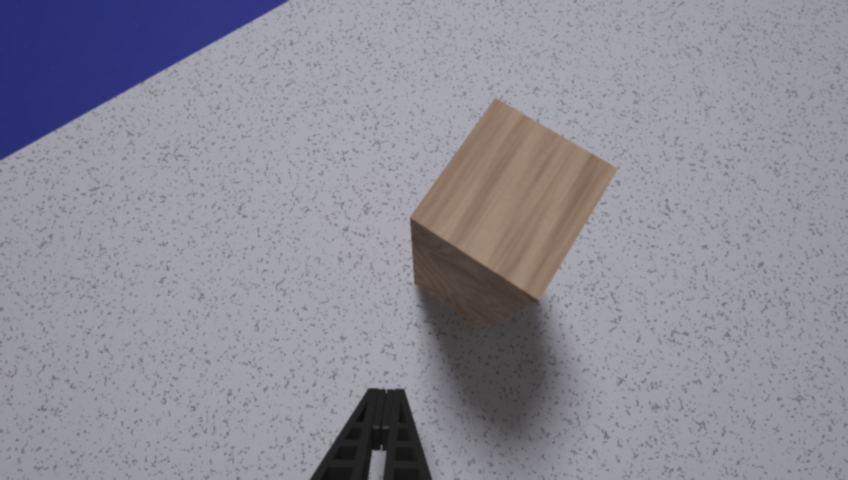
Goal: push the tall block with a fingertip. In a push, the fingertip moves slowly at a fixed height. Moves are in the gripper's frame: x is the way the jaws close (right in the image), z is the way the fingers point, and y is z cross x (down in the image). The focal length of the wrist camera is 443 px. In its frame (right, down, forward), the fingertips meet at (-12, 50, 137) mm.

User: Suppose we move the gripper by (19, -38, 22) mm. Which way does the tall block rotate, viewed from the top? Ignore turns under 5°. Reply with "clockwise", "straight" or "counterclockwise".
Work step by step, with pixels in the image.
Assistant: The push goes from (386, 399) to (449, 261).
In the image, it goes mostly up.
The center of mass is at (487, 242). Projected to the push's height, it's at (480, 254).
The push's line passes left of the center of mass.
Pushing up, left of the center of mass, turns it clockwise.
Answer: clockwise

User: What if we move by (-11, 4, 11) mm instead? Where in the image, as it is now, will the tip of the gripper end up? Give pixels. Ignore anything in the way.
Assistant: (356, 389)

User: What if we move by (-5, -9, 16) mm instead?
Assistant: (376, 349)
